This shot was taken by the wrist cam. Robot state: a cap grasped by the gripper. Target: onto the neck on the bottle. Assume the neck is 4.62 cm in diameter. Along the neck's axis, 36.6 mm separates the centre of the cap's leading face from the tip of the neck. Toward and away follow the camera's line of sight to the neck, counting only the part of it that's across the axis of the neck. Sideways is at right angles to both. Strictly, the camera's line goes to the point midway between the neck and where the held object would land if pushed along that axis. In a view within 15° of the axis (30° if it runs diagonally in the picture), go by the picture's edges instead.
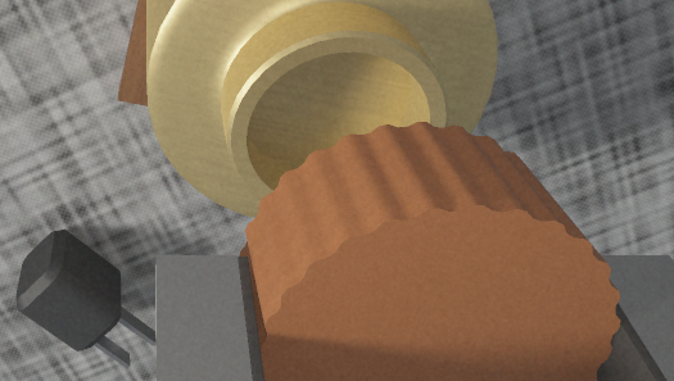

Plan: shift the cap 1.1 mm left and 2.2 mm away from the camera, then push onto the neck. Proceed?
No. That move goes the wrong way. Swing the cap's tail end 3° away from the camera, pivoting on its leading end. Shift the cap 1.1 mm left and 2.2 mm towards the camera. Then slide it straight on.
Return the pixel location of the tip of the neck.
(337, 134)
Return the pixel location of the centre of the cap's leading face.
(391, 256)
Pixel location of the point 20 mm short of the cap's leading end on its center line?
(429, 339)
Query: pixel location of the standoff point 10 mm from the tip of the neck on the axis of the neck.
(347, 161)
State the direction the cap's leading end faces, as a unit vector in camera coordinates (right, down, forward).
[-0.02, -0.51, 0.86]
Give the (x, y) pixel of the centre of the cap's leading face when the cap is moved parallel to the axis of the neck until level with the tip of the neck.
(345, 140)
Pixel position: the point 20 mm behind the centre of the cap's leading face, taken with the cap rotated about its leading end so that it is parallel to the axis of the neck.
(426, 344)
